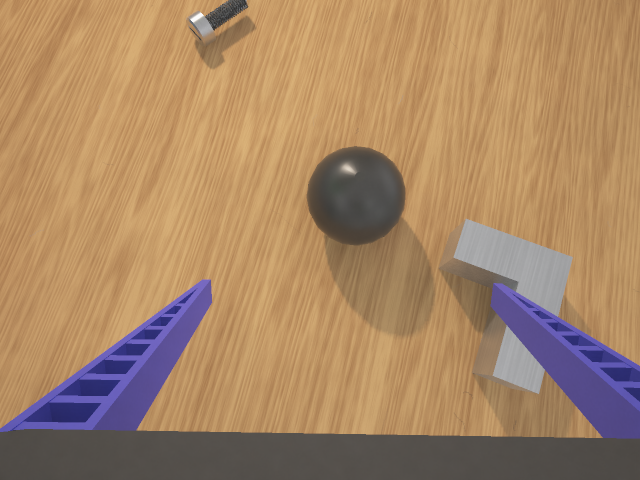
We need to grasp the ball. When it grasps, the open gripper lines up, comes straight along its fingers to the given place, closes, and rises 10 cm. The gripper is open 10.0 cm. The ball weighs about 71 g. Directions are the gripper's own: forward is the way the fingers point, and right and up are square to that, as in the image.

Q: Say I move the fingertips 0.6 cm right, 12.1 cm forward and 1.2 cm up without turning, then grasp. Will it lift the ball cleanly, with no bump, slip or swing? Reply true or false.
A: true
